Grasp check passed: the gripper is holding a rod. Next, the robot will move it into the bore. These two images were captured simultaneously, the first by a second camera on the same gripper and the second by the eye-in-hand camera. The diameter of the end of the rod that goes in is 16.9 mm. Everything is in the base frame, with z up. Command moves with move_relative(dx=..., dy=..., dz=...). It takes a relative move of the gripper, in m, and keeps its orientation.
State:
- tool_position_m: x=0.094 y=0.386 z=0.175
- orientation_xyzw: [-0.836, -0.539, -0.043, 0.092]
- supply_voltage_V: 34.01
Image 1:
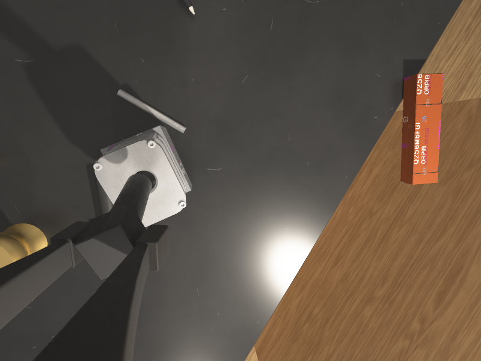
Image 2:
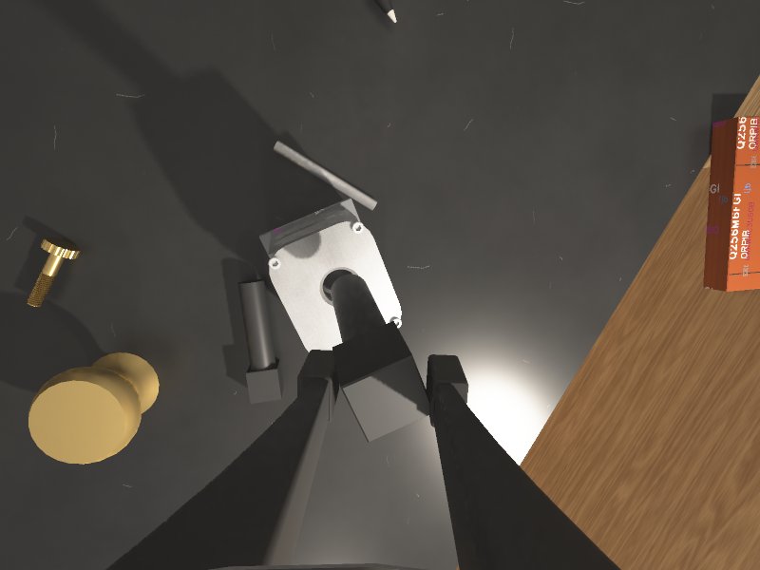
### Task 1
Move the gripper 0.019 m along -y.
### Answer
move_relative(dx=0.000, dy=-0.019, dz=0.000)

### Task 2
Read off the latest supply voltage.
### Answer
34.01 V
